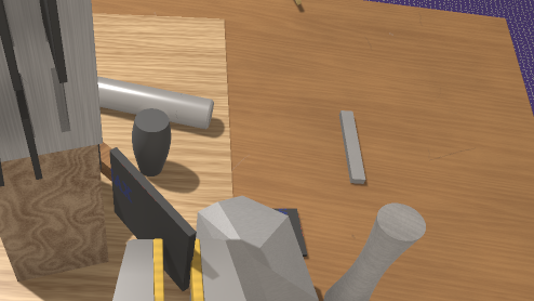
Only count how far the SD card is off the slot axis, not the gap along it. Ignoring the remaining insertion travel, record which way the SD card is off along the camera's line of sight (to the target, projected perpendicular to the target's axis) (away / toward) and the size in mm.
Toward, 4.9 mm
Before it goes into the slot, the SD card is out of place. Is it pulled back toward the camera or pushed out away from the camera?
Pulled back
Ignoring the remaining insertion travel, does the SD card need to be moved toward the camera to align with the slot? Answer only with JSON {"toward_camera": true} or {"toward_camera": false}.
{"toward_camera": false}
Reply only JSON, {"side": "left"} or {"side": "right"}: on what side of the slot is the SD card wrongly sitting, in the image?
{"side": "right"}
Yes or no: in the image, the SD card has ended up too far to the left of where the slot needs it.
No
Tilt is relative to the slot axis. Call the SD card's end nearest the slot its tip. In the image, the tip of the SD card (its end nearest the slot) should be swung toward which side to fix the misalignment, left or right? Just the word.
right
